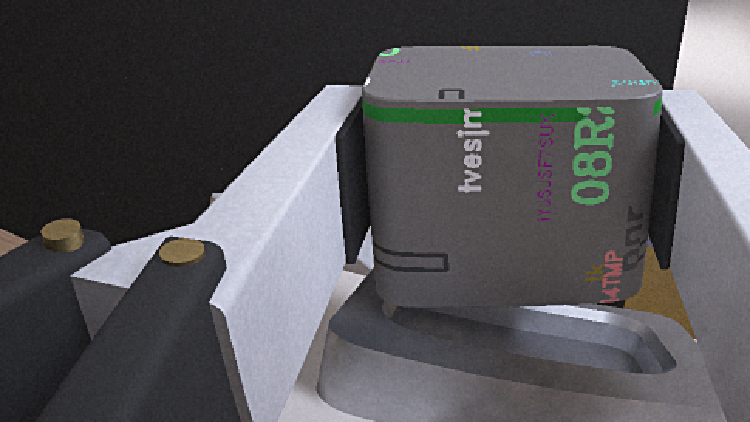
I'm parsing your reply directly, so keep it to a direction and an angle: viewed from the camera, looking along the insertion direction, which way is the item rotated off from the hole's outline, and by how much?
counterclockwise 5°
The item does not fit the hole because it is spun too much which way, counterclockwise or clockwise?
counterclockwise
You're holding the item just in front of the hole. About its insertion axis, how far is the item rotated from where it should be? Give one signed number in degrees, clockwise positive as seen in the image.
-5°
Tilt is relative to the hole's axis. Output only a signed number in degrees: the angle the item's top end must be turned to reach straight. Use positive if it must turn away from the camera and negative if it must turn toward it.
22
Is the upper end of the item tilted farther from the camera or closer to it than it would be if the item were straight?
closer
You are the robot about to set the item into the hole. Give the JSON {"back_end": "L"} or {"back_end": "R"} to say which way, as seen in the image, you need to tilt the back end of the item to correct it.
{"back_end": "R"}
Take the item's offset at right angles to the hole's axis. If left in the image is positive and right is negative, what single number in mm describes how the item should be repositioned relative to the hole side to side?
-7.0 mm
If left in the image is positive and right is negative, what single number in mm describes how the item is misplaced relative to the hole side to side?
+7.0 mm
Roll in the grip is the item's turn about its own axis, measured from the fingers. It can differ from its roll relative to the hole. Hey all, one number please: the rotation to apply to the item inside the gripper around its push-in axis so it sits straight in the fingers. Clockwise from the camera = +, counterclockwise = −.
4°
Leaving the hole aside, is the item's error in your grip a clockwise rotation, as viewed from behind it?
No
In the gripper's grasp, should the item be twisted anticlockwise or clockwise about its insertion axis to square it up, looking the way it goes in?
Clockwise
